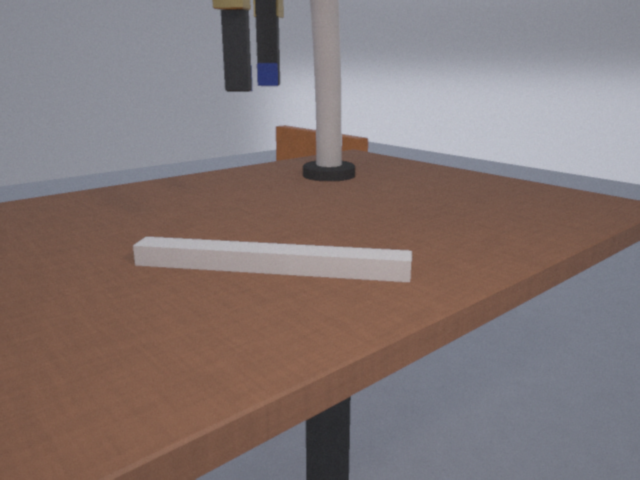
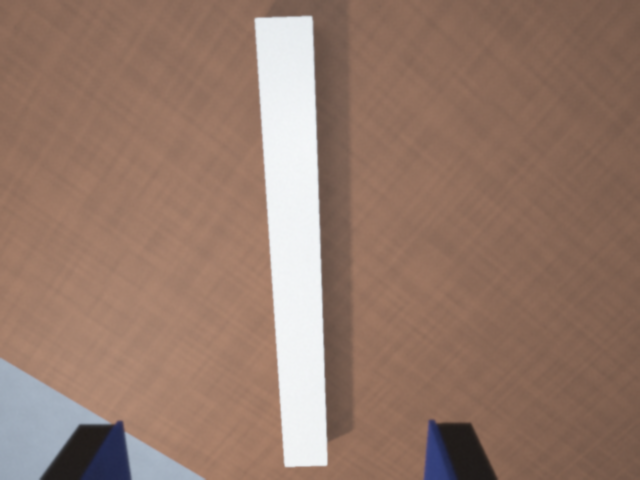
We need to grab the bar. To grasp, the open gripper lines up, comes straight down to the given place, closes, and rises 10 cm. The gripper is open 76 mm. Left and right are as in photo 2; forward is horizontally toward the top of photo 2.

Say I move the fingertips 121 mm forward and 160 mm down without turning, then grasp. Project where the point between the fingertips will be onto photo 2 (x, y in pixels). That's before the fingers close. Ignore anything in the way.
(297, 28)

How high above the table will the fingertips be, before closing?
8 mm

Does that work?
Yes
